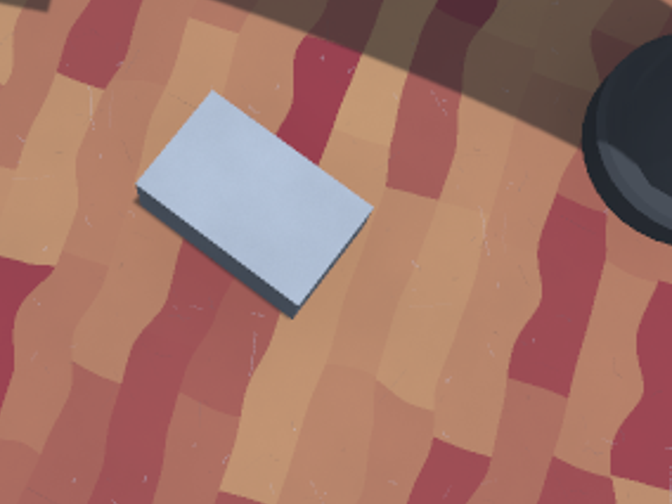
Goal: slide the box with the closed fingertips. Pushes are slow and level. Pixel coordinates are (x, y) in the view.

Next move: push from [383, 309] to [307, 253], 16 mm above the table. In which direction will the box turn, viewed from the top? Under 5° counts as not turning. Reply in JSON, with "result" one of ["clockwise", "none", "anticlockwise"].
{"result": "none"}
